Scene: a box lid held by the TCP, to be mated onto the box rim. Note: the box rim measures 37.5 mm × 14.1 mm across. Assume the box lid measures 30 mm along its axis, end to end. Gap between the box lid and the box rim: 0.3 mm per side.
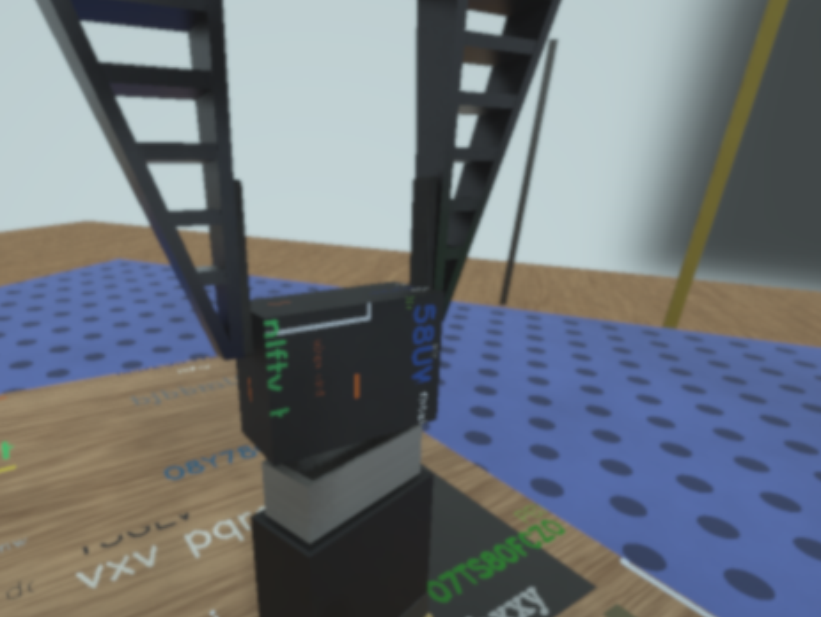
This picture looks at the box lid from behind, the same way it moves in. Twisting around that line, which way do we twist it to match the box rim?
Counterclockwise.
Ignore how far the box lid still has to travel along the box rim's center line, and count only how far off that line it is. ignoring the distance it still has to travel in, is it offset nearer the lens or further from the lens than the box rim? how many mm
further from the lens, 1.7 mm
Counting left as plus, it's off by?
1.4 mm
